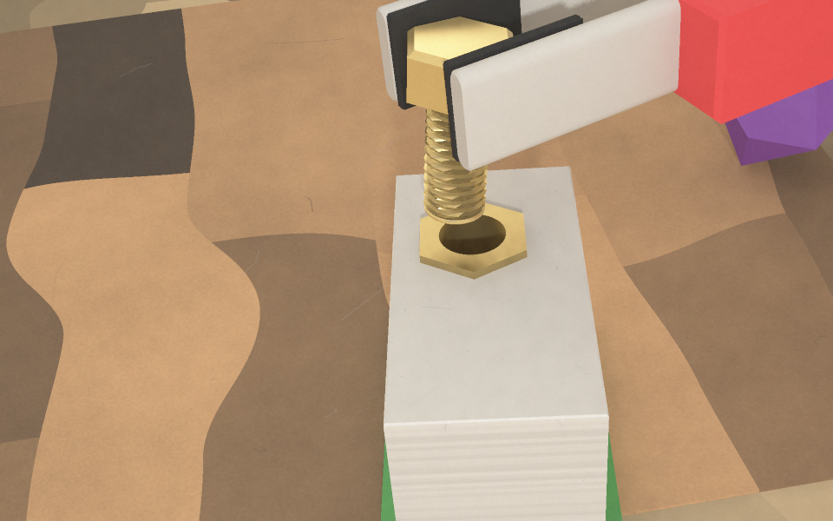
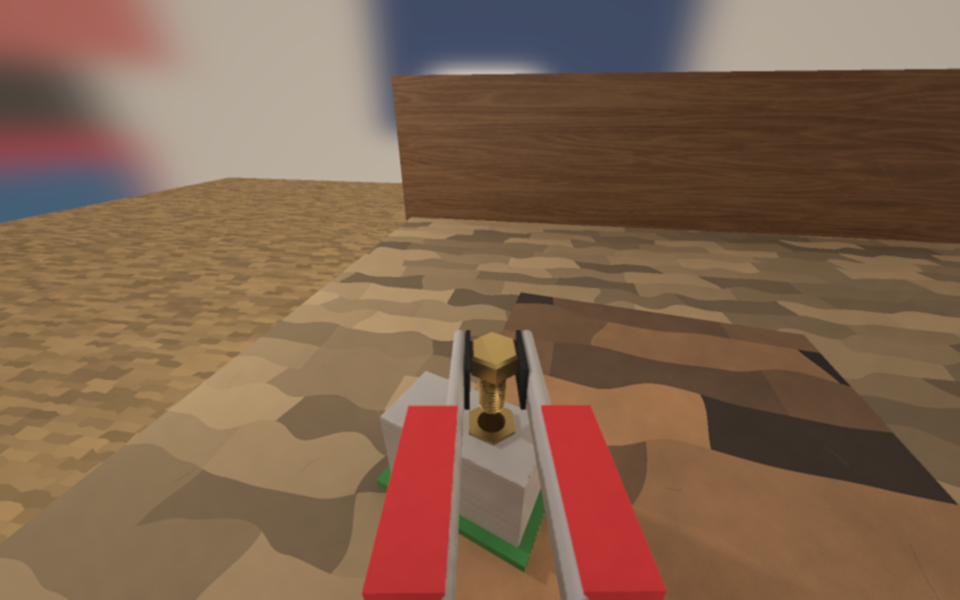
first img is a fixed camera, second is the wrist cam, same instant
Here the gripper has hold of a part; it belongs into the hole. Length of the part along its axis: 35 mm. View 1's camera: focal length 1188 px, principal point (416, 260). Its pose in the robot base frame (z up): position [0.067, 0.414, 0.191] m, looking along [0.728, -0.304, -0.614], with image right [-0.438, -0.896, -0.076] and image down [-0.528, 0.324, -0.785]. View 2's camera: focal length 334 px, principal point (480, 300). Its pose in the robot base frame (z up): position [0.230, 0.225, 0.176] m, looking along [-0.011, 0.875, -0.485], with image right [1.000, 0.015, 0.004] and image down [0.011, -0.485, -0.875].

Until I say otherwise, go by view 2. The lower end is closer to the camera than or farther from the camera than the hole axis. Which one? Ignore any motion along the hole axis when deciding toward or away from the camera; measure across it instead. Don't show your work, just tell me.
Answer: Farther
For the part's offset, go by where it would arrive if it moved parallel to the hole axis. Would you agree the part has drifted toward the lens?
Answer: No
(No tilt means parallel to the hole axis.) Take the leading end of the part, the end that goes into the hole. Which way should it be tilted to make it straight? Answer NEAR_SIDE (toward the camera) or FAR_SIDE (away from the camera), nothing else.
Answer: NEAR_SIDE
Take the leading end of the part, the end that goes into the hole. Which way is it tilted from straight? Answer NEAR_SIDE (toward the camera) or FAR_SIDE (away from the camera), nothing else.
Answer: FAR_SIDE
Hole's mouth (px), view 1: (472, 234)
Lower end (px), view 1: (454, 208)
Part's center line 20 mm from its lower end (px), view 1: (458, 115)
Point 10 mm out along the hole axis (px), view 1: (469, 192)
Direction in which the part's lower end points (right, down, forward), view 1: [-0.02, 0.81, 0.58]
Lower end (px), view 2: (491, 403)
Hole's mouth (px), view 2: (491, 420)
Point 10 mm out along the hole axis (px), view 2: (491, 405)
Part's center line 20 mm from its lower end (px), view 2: (493, 373)
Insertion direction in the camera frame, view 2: [0.00, 0.87, 0.48]
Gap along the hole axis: 7 mm
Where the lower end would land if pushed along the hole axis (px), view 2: (491, 415)
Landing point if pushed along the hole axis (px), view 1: (456, 239)
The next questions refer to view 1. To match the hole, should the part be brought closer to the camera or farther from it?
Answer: Farther
